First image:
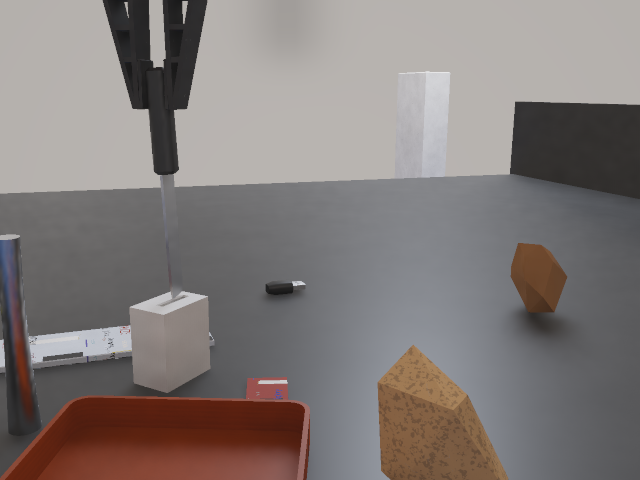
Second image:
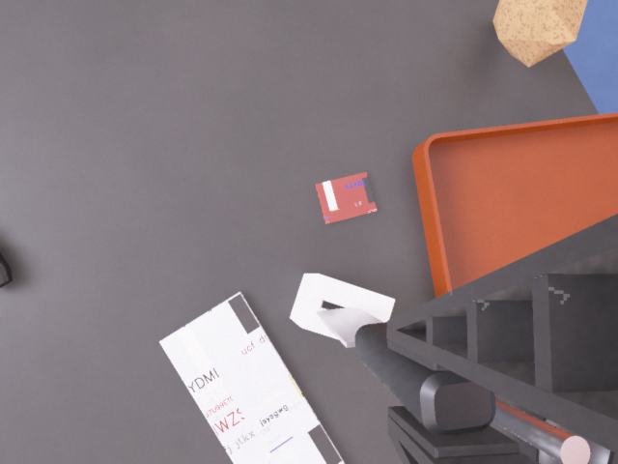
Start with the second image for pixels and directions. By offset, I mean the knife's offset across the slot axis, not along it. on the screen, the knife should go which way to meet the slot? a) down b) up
a

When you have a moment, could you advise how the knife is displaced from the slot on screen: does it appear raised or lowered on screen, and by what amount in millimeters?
Raised, 0.8 mm

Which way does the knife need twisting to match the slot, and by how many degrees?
Clockwise, 24°

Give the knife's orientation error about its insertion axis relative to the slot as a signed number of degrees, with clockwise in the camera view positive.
-24°

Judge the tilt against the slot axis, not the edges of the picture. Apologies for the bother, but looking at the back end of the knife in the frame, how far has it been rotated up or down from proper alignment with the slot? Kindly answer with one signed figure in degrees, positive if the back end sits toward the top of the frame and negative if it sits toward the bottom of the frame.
-3°

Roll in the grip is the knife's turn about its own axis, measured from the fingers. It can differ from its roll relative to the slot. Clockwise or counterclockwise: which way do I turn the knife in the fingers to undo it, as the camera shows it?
clockwise

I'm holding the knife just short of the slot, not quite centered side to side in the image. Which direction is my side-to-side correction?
Rightward.

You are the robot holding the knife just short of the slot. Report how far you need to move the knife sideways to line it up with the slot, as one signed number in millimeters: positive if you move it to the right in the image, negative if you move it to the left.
+5.0 mm

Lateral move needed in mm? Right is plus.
5.0 mm
